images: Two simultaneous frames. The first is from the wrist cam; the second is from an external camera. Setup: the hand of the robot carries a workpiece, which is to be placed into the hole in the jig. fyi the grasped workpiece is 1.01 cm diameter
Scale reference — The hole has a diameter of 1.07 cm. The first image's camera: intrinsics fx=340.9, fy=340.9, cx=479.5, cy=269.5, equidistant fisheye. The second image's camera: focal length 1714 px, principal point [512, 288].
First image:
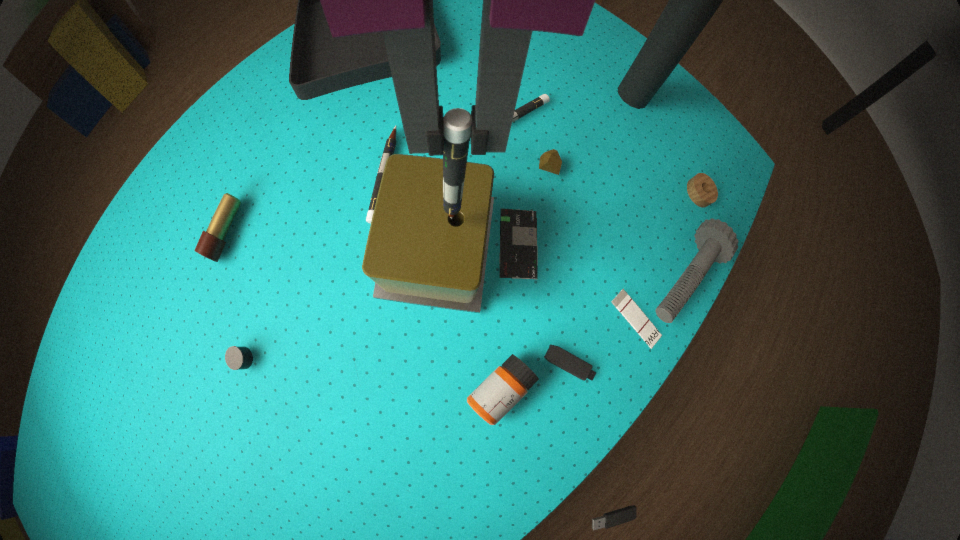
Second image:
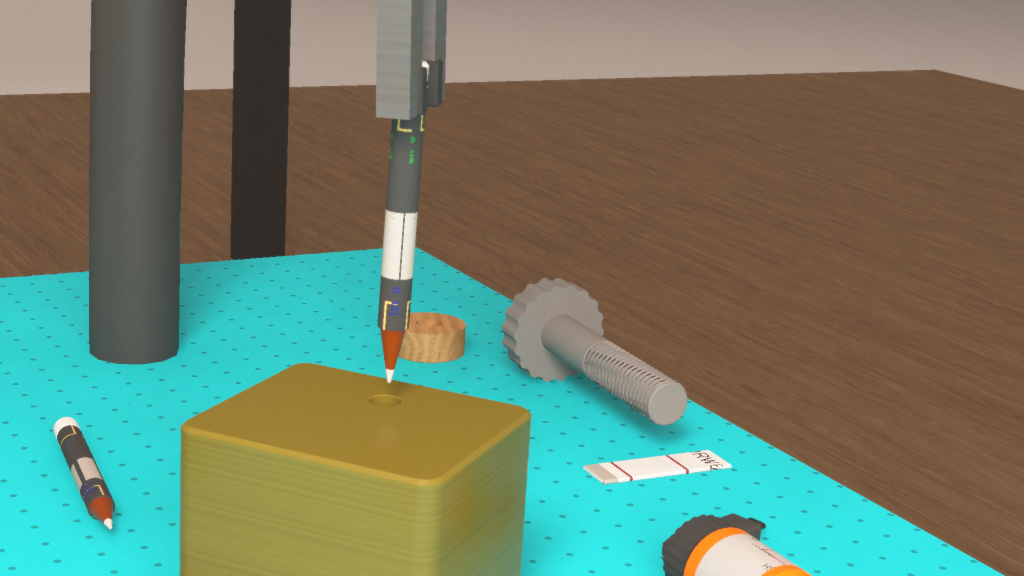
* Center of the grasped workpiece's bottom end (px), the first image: [451, 217]
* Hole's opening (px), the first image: [456, 218]
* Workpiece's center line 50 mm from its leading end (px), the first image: [453, 183]
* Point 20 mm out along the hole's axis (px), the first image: [456, 206]
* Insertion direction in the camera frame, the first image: [-0.08, 0.21, 0.97]
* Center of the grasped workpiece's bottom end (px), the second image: [389, 382]
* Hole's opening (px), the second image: [385, 400]
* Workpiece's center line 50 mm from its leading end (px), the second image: [400, 231]
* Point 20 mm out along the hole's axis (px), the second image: [387, 341]
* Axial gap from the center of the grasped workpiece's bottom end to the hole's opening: 7.5 mm
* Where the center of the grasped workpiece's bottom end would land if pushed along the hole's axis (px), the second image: [388, 404]
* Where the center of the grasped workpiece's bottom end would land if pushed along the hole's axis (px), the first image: [451, 221]
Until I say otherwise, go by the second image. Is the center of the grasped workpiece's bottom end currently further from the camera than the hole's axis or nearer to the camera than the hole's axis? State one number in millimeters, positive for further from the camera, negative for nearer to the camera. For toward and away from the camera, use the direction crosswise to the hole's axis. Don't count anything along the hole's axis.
-3.5
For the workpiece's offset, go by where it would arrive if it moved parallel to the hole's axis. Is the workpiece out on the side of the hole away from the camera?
No
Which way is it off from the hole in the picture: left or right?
Right
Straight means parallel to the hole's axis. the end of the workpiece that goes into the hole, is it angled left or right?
left
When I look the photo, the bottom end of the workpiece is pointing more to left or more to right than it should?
left
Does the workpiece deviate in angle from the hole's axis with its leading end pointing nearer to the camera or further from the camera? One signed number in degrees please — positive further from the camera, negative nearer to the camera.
-1
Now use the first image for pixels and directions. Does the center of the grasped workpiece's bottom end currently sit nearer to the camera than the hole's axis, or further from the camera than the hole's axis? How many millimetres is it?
Nearer, 2.1 mm
